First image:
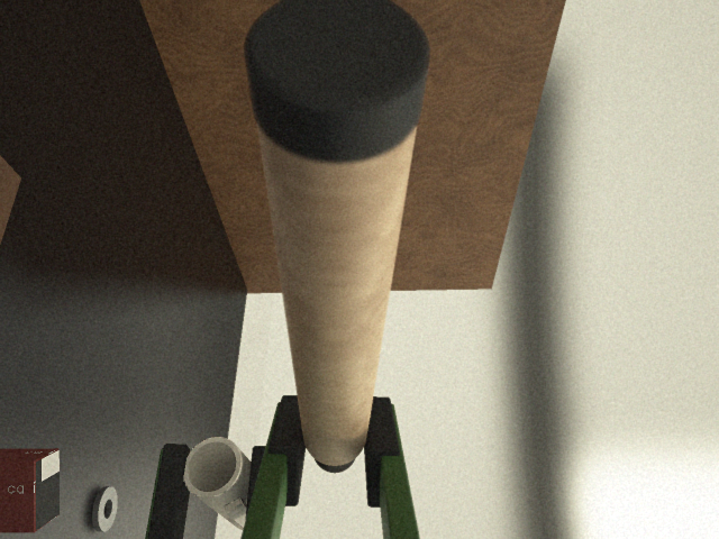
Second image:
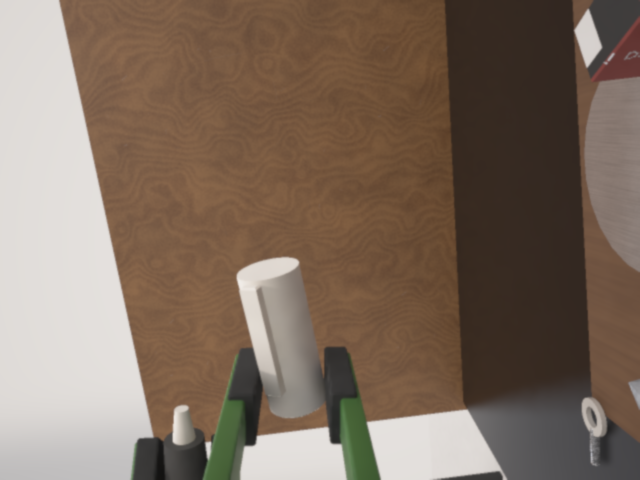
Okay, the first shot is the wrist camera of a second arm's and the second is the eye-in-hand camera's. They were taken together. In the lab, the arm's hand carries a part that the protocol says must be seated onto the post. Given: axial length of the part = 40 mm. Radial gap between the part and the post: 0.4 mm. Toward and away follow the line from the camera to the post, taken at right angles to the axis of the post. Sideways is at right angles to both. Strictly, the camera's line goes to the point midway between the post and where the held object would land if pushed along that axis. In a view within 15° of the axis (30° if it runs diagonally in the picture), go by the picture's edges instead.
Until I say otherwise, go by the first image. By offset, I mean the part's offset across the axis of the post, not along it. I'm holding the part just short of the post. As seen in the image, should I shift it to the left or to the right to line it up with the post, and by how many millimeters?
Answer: To the right, 31.1 mm
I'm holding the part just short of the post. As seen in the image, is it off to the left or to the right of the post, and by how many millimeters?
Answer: To the left, 31.1 mm
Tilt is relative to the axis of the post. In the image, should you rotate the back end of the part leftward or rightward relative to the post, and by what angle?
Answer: Leftward, 7.5°
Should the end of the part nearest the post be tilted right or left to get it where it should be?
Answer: right
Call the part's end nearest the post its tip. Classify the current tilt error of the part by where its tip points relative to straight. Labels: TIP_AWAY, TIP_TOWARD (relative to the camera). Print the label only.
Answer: TIP_AWAY
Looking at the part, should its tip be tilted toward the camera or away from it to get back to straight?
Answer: toward
